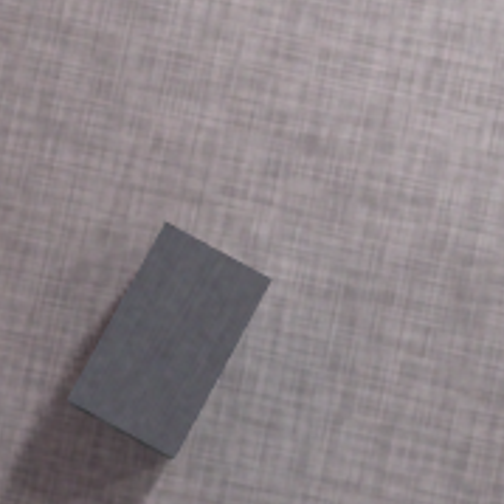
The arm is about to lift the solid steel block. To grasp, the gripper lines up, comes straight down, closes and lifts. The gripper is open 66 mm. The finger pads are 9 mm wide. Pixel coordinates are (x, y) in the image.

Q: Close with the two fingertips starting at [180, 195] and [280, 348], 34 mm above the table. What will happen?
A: It slips out as the fingers close.
